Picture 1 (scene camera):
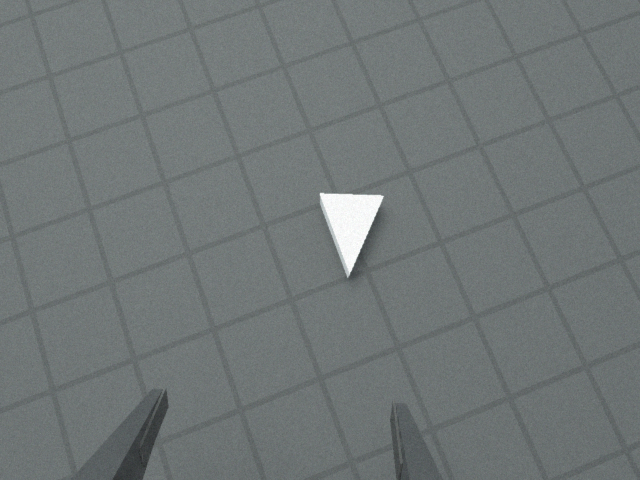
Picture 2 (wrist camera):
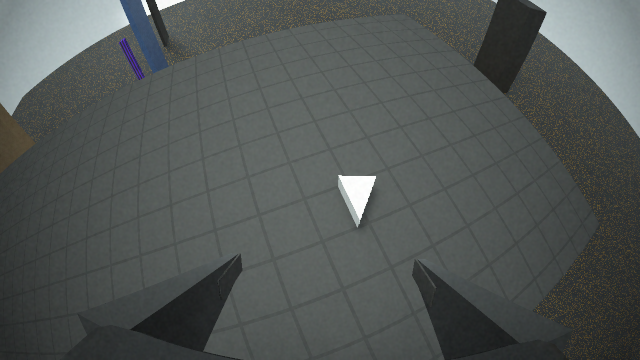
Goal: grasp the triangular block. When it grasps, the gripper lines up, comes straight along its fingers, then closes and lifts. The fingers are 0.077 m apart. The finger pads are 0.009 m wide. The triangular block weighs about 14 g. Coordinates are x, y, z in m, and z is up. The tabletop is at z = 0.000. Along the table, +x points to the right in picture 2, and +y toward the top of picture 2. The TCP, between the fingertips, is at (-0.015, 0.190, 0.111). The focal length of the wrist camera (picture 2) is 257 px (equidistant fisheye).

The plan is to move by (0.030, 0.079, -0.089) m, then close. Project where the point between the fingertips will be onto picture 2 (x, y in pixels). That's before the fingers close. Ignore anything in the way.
(359, 199)

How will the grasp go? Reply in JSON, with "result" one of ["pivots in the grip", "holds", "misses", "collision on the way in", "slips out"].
{"result": "slips out"}
